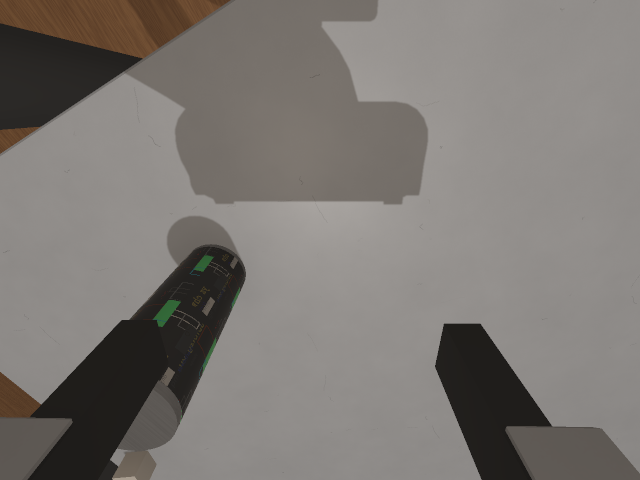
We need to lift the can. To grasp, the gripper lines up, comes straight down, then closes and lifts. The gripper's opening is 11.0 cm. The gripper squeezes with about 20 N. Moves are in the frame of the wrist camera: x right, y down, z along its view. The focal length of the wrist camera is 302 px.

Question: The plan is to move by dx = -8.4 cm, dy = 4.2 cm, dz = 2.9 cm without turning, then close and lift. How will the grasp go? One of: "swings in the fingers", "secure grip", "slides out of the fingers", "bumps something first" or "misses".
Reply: secure grip

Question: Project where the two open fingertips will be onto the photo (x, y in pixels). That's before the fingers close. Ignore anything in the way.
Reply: (27, 404) and (246, 407)
